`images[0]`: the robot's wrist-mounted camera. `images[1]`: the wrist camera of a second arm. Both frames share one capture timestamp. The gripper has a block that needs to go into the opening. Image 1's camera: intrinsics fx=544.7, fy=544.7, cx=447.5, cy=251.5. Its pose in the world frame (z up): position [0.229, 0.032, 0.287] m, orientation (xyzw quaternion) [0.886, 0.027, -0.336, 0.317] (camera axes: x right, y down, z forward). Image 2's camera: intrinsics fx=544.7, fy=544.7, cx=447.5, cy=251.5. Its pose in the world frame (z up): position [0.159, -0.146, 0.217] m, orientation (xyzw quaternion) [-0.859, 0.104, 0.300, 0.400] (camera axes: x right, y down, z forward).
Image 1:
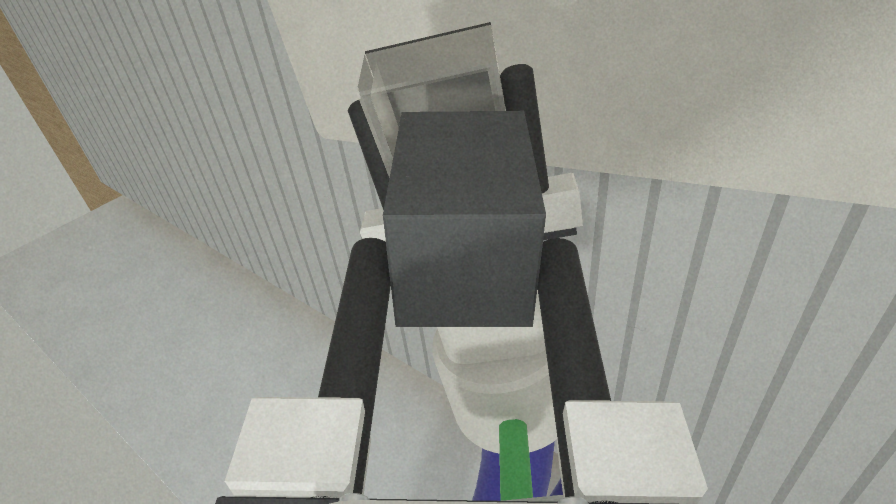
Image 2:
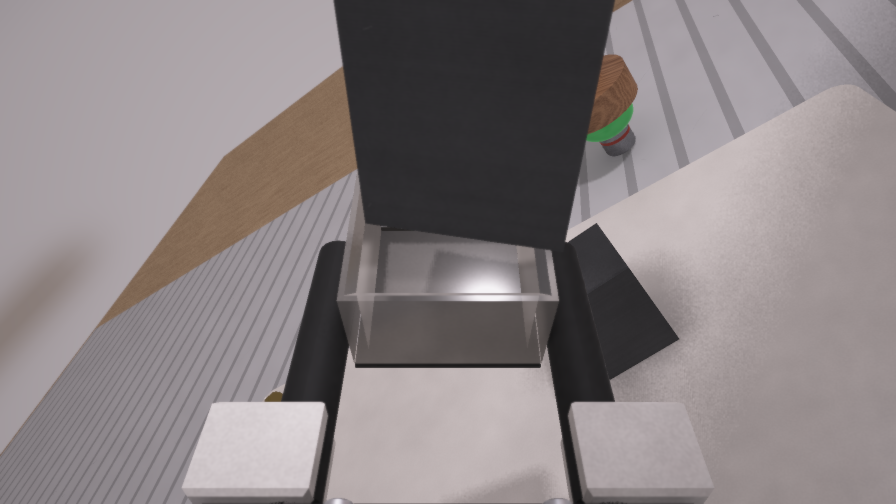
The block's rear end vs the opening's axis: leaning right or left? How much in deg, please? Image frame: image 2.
0 degrees

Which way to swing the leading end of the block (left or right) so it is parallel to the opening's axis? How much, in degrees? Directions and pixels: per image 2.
0 degrees

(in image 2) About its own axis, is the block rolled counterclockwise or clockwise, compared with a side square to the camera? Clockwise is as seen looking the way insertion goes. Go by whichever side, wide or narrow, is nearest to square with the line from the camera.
clockwise

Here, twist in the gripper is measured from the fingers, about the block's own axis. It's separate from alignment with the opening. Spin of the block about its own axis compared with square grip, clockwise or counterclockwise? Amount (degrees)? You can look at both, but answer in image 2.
0 degrees

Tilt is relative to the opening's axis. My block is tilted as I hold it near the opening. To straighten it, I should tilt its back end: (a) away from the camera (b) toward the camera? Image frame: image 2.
b

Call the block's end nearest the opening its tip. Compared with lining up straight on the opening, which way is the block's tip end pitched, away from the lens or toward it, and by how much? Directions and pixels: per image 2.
Toward the lens, 6°

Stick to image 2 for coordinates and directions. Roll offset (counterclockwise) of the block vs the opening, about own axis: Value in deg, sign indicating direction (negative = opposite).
-12

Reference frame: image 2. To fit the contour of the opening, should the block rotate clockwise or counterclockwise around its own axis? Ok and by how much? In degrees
counterclockwise, 12 degrees

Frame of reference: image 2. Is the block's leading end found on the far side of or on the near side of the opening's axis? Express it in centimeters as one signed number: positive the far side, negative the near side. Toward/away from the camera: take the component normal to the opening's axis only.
-0.2

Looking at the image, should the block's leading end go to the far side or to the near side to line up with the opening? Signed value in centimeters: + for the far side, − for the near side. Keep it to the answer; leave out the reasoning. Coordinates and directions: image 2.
+0.2
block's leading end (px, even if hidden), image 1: (462, 163)
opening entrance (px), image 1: (442, 137)
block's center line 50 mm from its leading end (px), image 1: (463, 262)
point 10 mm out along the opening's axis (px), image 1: (442, 154)
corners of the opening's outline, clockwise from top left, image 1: (369, 99), (488, 73), (506, 171), (403, 190)
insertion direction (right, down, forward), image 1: [-0.01, -0.71, 0.70]
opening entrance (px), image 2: (447, 219)
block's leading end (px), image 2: (478, 180)
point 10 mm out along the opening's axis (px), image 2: (447, 188)
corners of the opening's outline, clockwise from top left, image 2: (371, 162), (524, 162), (540, 287), (354, 287)
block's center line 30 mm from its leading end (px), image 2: (485, 40)
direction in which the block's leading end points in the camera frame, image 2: [0.00, 0.71, 0.70]
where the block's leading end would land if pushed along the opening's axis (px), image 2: (475, 226)
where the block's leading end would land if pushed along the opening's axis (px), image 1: (461, 139)
